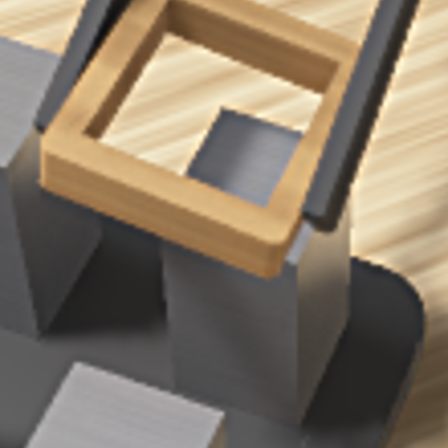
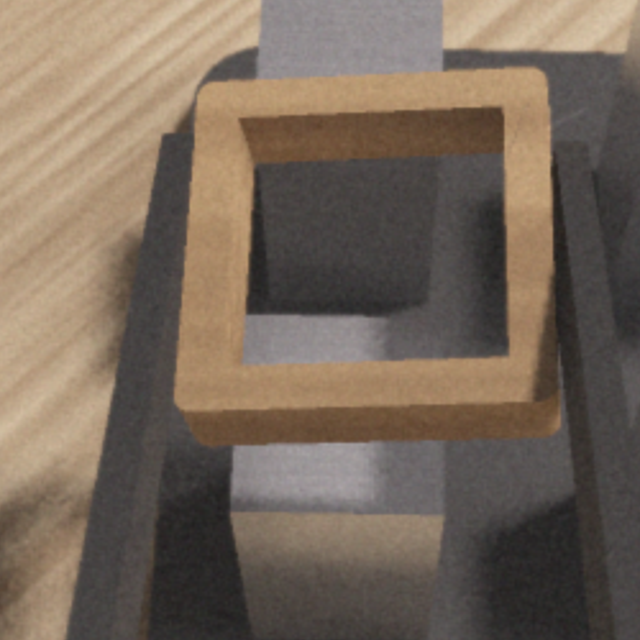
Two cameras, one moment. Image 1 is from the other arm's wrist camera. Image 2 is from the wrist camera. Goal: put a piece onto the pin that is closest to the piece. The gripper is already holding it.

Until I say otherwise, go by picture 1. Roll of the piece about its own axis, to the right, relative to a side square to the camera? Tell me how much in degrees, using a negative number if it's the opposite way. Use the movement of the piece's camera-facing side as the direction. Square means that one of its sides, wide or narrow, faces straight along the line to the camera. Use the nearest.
-18.3

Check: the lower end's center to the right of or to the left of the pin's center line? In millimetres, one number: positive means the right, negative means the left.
-6.5

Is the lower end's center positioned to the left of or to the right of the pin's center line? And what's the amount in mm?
6.5 mm left

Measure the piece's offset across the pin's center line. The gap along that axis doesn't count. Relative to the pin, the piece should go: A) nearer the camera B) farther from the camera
B

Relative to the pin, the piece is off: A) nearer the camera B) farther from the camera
A

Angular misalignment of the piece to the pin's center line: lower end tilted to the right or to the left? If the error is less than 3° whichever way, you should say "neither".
left

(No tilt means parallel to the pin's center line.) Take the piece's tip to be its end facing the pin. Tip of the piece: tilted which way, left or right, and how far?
6.5° to the left

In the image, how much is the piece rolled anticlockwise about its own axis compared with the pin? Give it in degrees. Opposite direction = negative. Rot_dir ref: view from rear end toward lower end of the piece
0.0

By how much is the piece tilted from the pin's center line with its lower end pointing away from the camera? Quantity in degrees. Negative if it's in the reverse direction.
+3.2
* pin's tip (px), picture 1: (258, 182)
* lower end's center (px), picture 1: (210, 135)
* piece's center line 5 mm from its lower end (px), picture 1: (213, 115)
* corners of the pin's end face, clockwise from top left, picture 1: (222, 106), (353, 148), (296, 264), (157, 218)
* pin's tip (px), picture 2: (340, 411)
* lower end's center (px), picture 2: (378, 274)
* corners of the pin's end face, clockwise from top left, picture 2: (242, 314), (443, 318), (444, 515), (229, 511)
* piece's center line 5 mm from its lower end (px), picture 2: (372, 252)
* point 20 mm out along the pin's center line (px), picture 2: (338, 336)
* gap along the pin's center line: 19.2 mm
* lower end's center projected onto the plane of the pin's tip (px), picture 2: (376, 350)
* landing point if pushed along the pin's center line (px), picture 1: (215, 212)
